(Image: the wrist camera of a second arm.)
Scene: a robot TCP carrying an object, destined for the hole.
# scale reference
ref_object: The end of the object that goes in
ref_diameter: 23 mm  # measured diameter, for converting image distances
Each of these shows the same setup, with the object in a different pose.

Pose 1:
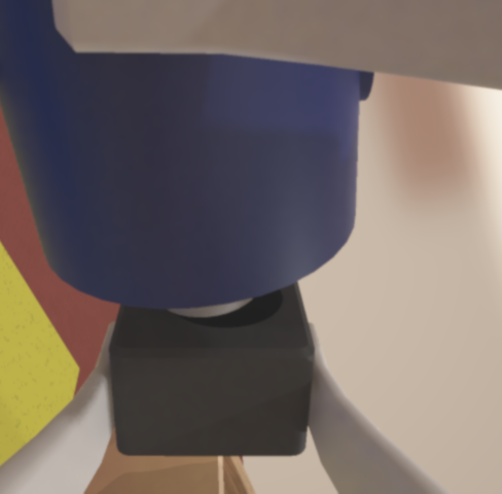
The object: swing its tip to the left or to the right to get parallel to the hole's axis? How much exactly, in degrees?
5.9 degrees left

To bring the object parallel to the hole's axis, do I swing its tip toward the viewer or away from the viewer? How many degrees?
6.6 degrees toward

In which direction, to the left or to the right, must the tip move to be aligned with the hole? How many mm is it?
3.4 mm right
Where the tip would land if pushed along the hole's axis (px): [207, 294]
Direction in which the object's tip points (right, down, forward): [0.09, 0.84, 0.53]

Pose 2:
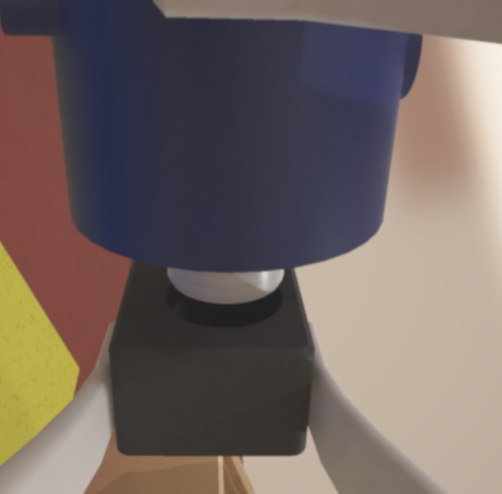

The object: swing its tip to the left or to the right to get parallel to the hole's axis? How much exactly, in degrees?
0.0 degrees

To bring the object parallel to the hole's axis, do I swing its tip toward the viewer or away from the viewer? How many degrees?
0.3 degrees toward

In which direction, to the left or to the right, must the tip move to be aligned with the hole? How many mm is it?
0.2 mm left
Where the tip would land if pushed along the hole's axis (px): [225, 295]
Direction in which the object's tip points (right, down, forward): [-0.01, 0.90, 0.44]

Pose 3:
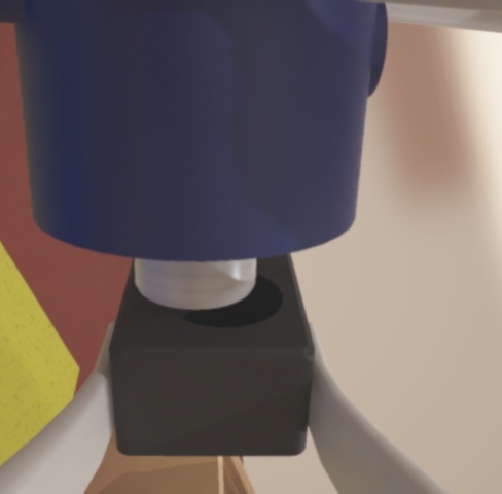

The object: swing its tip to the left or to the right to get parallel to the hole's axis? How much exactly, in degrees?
0.5 degrees right

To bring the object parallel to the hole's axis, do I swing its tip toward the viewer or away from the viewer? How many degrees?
5.2 degrees away

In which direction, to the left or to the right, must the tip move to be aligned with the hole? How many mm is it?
5.7 mm right
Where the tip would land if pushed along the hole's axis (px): [195, 306]
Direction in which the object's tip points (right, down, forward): [-0.02, 0.94, 0.35]

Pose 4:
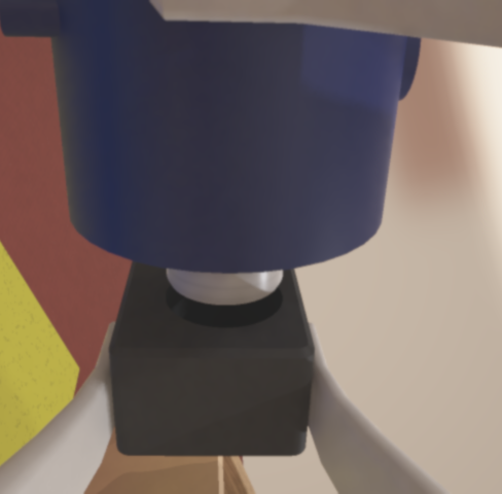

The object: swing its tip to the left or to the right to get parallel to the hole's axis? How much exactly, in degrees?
0.0 degrees

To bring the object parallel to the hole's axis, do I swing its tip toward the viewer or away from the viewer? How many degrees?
0.0 degrees

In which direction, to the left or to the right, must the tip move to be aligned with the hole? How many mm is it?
0.0 mm
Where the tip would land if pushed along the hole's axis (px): [224, 295]
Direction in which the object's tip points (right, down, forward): [-0.01, 0.90, 0.43]

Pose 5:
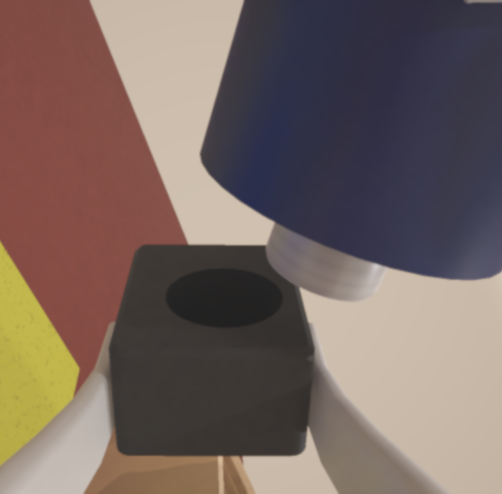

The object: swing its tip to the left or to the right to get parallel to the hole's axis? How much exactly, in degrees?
15.6 degrees right

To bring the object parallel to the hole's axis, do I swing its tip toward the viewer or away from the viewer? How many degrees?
1.8 degrees away

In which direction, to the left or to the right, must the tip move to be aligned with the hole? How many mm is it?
18.7 mm left
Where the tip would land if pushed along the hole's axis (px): [316, 301]
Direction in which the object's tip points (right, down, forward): [-0.28, 0.87, 0.41]

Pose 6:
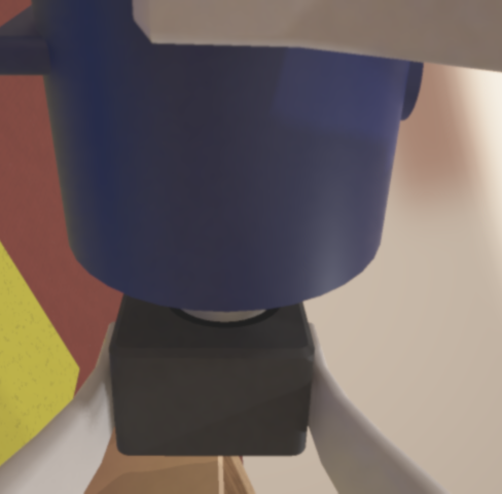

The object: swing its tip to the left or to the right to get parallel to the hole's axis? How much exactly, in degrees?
0.6 degrees left

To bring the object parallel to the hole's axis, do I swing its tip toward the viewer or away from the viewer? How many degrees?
6.0 degrees toward

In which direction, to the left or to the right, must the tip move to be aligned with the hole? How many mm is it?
0.0 mm
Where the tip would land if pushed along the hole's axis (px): [224, 295]
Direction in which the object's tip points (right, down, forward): [0.00, 0.85, 0.52]

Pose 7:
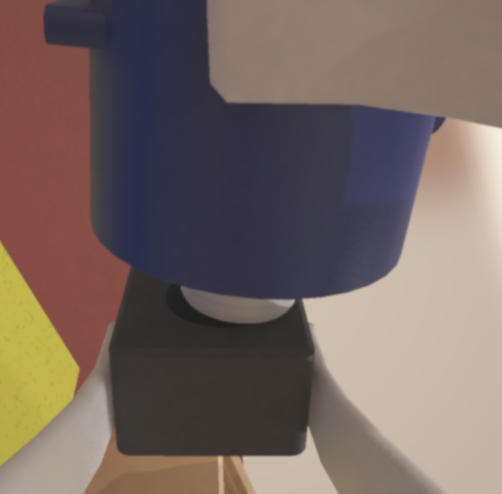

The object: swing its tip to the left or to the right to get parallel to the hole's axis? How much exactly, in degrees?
4.5 degrees right

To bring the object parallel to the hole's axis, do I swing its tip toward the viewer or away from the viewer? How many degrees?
0.5 degrees toward

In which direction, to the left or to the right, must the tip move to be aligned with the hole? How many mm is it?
2.7 mm left
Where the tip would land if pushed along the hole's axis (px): [237, 298]
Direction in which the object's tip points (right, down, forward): [-0.09, 0.89, 0.44]

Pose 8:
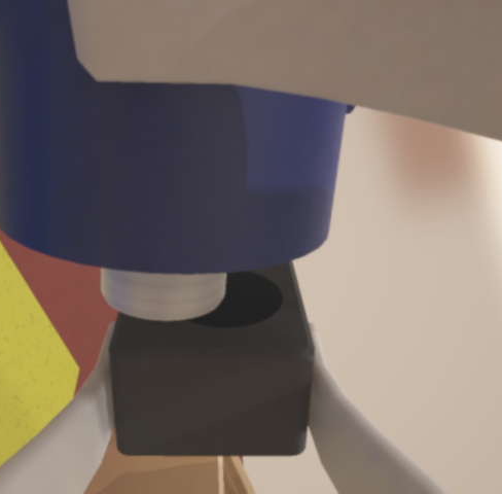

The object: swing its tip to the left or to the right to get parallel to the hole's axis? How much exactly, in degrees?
3.7 degrees right

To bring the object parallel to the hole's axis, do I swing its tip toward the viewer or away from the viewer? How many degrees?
5.5 degrees away

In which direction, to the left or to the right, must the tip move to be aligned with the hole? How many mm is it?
11.9 mm right
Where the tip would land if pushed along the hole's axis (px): [164, 315]
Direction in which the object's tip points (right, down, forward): [-0.07, 0.94, 0.34]
